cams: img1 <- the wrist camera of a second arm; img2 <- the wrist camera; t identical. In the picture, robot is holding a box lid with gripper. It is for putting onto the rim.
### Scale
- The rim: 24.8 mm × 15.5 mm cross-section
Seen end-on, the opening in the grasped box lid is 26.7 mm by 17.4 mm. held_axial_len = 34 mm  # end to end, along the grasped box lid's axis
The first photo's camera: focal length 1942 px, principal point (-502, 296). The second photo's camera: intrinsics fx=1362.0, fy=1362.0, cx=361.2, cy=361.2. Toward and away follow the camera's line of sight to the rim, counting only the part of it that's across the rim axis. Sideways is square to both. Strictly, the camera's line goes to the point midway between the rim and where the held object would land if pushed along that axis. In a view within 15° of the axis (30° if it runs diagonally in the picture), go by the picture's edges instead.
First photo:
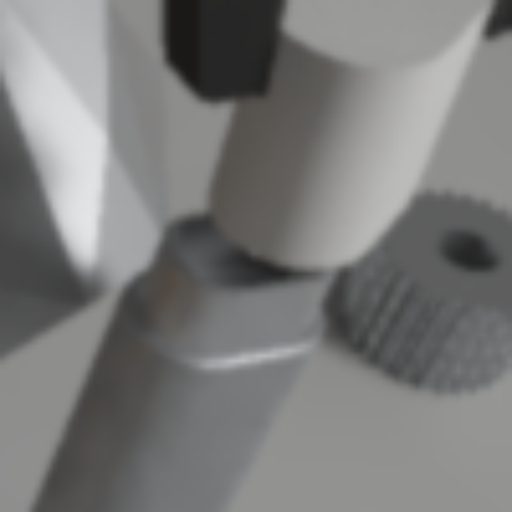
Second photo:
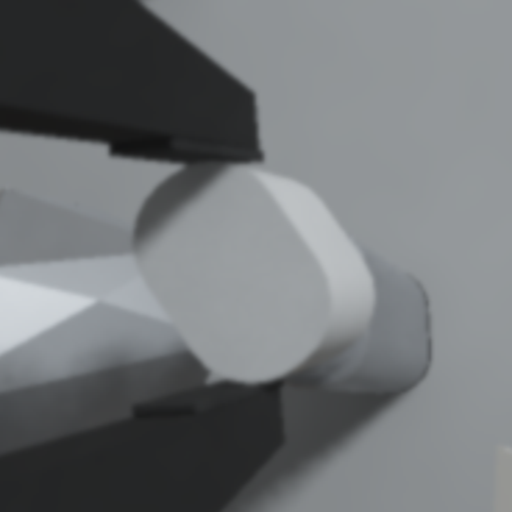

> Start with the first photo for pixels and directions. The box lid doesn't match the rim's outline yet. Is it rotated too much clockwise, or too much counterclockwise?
It's rotated too much counterclockwise.

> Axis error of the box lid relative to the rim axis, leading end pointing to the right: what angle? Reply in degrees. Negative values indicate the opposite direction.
4

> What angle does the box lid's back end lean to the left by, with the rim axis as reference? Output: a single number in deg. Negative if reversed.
4

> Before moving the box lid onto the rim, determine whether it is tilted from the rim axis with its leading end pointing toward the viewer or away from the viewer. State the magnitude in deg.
4° away

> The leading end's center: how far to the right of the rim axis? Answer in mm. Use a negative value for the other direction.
3.7

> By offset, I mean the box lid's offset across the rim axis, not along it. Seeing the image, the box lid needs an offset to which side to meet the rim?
The left

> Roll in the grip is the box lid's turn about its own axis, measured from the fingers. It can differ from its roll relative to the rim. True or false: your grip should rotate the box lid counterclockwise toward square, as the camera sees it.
False

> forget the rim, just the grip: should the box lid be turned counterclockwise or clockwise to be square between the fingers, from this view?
clockwise
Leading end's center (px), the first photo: (310, 192)
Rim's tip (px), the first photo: (251, 246)
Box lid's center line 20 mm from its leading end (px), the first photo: (352, 76)
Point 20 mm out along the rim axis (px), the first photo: (303, 136)
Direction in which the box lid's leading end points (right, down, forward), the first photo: [0.04, 0.68, 0.73]
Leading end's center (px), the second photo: (289, 271)
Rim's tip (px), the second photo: (295, 300)
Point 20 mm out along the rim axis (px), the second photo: (266, 290)
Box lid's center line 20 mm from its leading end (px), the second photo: (256, 271)
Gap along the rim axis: 11.0 mm
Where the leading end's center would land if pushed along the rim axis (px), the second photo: (304, 277)
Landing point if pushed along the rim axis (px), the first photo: (281, 251)

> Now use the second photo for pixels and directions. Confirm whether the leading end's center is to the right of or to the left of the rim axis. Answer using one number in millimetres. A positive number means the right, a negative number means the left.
1.5

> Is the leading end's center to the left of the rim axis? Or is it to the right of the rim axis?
Right
